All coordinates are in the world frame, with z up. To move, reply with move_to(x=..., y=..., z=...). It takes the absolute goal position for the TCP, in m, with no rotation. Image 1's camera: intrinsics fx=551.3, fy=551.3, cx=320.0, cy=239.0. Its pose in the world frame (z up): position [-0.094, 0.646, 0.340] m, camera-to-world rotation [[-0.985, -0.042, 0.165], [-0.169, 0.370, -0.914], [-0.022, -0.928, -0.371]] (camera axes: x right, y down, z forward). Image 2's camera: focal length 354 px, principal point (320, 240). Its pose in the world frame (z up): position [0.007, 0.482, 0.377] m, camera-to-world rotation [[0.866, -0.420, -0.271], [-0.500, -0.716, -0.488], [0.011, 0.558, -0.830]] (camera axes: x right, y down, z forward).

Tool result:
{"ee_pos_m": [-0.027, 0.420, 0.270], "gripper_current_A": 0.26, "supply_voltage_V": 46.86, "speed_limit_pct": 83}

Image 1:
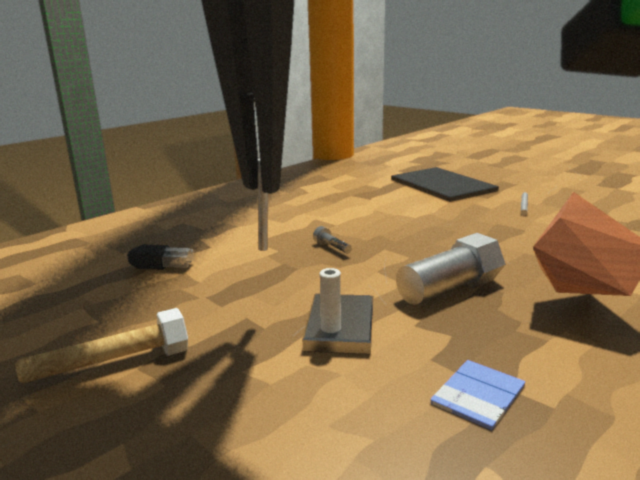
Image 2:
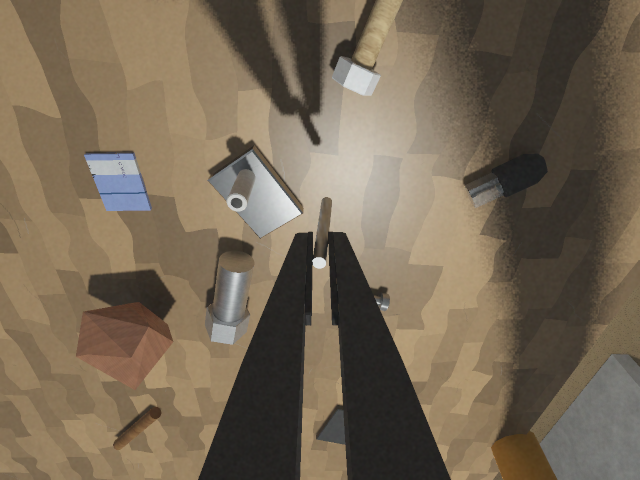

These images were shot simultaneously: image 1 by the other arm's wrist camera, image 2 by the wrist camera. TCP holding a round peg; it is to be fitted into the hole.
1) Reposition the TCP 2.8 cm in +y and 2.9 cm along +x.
move_to(x=0.002, y=0.448, z=0.270)
